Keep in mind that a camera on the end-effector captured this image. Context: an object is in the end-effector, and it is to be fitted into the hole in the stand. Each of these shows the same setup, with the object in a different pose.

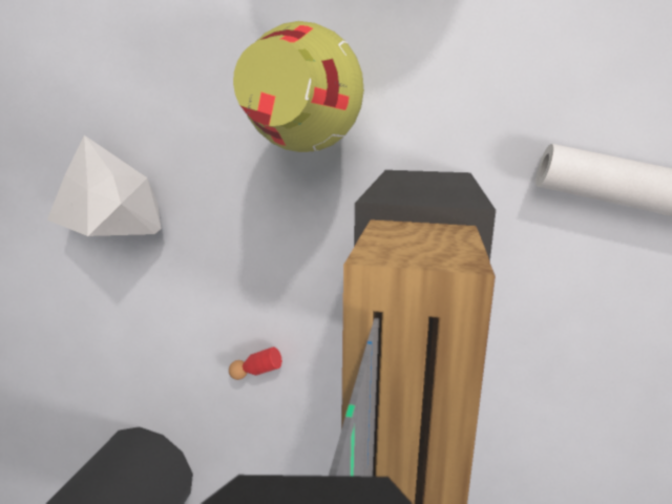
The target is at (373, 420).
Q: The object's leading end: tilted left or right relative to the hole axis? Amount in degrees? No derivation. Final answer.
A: 0.0°
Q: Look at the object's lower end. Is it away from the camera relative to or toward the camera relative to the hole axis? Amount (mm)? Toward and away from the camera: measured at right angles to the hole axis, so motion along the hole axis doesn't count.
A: 0.0 mm
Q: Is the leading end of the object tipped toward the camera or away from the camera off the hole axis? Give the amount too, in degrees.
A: 0.0°
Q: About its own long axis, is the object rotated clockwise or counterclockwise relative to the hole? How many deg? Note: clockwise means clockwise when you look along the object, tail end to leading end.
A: 0.0°
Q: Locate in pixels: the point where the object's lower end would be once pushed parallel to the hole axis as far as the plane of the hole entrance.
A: (373, 420)

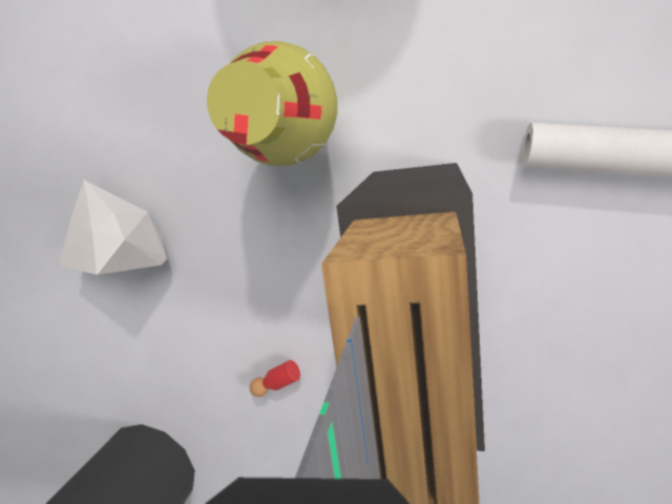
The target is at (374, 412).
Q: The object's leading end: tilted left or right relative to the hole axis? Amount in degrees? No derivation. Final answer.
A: Left, 0.1°
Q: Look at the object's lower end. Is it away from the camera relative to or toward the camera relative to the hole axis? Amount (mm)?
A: 0.0 mm
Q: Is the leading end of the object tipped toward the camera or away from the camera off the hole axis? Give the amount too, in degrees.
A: Toward, 0.2°
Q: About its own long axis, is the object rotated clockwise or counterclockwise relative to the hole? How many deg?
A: 0.0°
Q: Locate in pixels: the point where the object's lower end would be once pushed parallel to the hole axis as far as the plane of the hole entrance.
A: (374, 412)

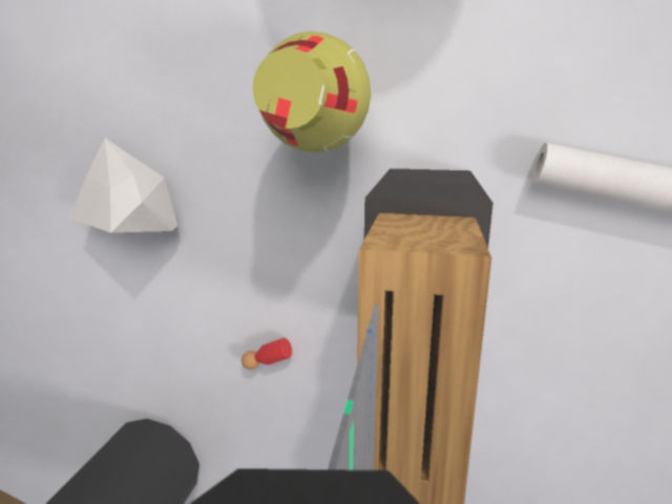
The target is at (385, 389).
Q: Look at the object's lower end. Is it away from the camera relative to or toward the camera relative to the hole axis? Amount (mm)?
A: Toward, 4.7 mm
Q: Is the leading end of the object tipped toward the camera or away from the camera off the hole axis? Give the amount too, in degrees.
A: Toward, 3.8°
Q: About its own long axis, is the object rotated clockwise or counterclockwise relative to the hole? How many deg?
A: Clockwise, 0.4°
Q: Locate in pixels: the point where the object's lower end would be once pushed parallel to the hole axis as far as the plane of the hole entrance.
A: (381, 372)

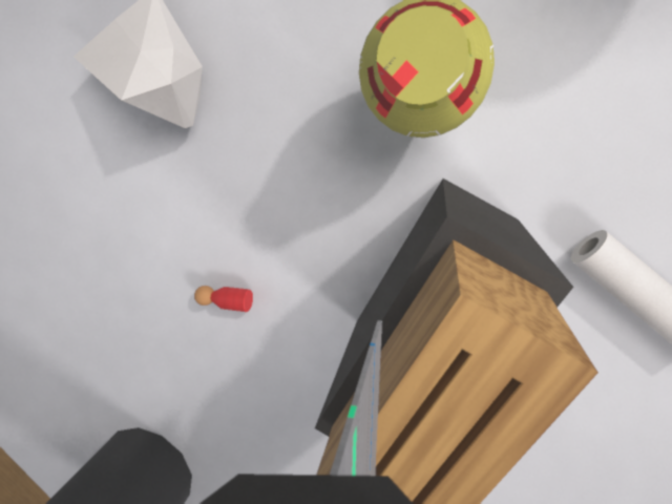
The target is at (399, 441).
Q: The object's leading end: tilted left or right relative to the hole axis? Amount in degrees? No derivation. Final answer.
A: Right, 0.5°
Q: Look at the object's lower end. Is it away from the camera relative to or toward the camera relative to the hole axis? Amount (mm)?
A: Toward, 2.4 mm
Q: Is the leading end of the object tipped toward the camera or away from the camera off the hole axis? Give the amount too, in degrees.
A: Away, 0.2°
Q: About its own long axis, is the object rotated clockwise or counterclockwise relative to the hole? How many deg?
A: Counterclockwise, 26.6°
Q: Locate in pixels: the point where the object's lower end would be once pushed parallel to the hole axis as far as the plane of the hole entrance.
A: (375, 427)

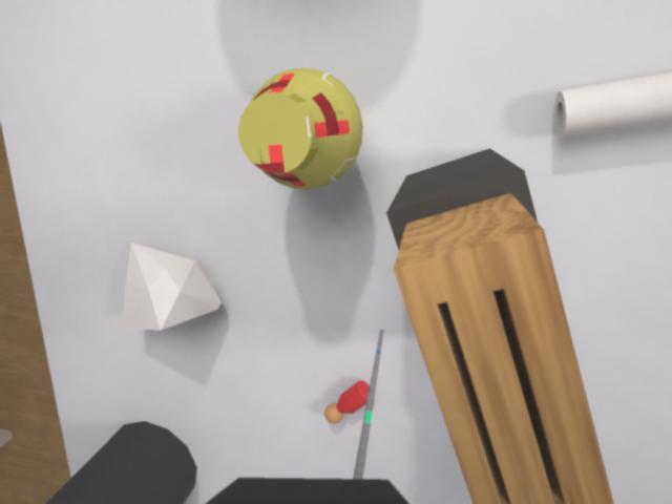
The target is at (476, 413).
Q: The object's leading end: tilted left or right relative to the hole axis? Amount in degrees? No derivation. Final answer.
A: Left, 3.2°
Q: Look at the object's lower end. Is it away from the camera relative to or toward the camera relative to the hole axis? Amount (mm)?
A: Away, 6.1 mm
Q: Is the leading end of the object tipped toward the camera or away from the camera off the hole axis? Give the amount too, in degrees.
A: Away, 2.7°
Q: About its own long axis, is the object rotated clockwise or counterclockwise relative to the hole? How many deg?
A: Clockwise, 27.6°
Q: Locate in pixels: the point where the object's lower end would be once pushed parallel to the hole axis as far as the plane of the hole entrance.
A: (366, 419)

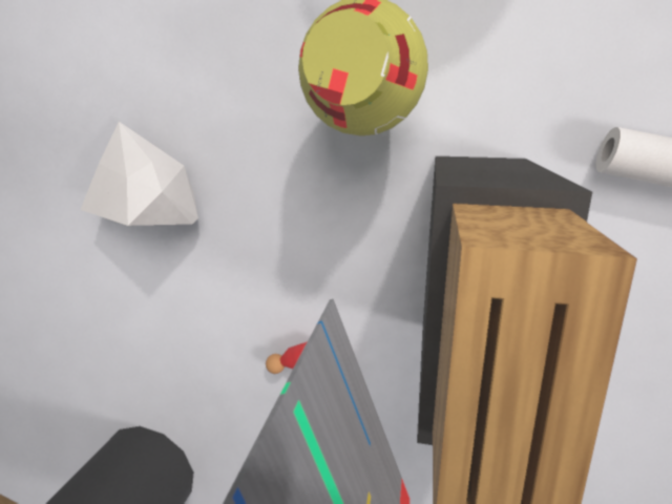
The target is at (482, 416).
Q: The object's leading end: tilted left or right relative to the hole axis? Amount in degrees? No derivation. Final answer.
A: Left, 0.1°
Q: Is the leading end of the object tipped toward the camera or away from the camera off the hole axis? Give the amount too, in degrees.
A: Toward, 1.1°
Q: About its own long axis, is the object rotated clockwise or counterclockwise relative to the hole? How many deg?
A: Counterclockwise, 20.3°
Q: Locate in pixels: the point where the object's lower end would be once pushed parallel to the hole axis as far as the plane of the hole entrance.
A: (373, 402)

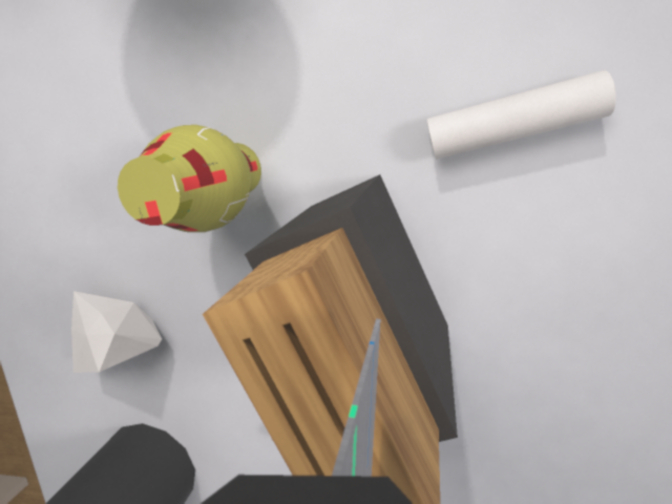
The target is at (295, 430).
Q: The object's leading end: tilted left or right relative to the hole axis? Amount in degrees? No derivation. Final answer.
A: Right, 0.3°
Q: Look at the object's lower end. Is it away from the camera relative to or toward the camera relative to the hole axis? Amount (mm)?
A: Toward, 15.0 mm
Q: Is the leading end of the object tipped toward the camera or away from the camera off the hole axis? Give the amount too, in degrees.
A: Toward, 0.3°
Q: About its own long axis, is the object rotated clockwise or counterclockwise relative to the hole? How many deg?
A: Clockwise, 27.4°
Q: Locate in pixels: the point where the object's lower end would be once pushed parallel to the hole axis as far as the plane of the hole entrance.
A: (375, 407)
